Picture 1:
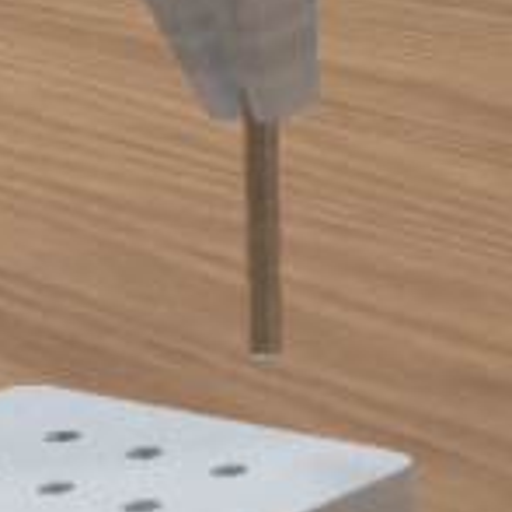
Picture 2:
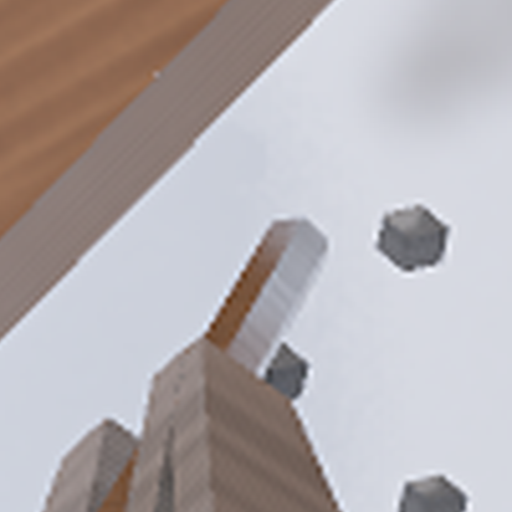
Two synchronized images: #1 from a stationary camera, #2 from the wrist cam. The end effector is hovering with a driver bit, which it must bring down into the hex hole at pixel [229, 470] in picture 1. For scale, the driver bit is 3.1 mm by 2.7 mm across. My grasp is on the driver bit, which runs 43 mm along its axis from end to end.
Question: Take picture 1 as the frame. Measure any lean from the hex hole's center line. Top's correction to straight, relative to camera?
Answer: 7° toward the camera.

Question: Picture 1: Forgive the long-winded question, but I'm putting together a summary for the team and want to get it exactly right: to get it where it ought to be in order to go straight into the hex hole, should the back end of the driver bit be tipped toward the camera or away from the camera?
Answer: Toward

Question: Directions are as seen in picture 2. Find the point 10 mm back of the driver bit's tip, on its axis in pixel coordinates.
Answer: (246, 334)

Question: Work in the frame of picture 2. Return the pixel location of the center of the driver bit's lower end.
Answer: (297, 245)

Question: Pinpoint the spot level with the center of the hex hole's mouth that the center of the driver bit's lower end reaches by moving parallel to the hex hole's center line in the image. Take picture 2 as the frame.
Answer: (314, 165)

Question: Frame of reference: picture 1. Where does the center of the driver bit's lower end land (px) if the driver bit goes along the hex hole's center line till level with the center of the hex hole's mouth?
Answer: (271, 450)

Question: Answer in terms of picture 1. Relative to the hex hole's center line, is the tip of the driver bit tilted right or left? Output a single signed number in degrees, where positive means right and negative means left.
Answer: -3

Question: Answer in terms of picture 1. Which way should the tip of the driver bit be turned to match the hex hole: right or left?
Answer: Right

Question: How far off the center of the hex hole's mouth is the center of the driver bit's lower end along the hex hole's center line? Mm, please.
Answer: 9 mm

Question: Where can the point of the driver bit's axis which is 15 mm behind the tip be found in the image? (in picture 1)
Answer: (260, 176)

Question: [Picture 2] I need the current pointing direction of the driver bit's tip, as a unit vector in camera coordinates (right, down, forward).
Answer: [0.25, -0.45, 0.86]

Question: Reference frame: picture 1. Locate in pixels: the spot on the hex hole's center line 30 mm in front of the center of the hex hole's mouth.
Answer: (200, 118)

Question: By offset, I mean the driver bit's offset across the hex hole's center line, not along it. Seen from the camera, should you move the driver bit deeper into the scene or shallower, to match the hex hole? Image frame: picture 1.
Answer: Shallower

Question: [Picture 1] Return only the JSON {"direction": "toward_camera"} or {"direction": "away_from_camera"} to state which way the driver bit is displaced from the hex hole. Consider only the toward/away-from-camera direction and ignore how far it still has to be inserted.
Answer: {"direction": "away_from_camera"}

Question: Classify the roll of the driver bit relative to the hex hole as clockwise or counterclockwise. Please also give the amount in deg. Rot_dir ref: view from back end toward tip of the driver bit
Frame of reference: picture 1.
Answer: clockwise, 2°

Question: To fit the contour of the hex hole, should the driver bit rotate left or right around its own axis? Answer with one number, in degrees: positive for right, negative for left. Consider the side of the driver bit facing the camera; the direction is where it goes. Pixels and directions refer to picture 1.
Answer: 2

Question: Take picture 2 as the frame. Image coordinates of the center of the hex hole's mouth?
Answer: (412, 238)

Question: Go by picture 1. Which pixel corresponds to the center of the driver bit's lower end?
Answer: (264, 353)
